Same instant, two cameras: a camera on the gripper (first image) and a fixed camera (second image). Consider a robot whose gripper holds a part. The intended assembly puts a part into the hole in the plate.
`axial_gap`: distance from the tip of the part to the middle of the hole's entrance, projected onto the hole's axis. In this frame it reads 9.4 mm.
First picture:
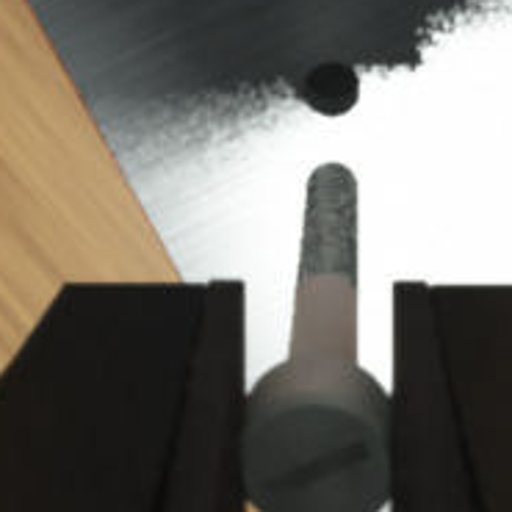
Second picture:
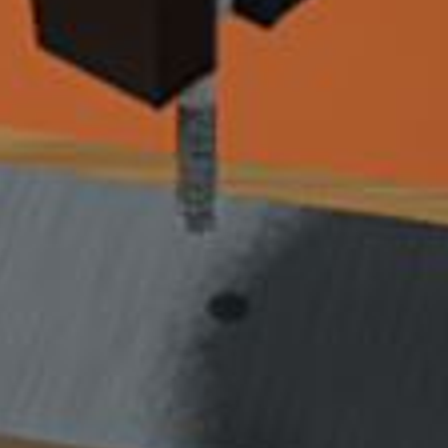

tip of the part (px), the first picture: (332, 184)
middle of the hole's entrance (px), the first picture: (332, 90)
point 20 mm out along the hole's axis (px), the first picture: (332, 194)
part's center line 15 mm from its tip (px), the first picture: (326, 297)
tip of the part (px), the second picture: (198, 222)
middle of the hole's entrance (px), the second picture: (228, 307)
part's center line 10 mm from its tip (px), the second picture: (196, 143)
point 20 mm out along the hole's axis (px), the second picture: (227, 156)
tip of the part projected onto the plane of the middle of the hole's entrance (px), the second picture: (199, 292)
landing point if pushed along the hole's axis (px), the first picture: (332, 136)

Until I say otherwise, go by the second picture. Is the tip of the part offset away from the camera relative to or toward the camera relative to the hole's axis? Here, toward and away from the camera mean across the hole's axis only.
away

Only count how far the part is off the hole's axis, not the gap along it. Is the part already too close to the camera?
No

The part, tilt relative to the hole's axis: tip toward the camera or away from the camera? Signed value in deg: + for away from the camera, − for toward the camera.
-3
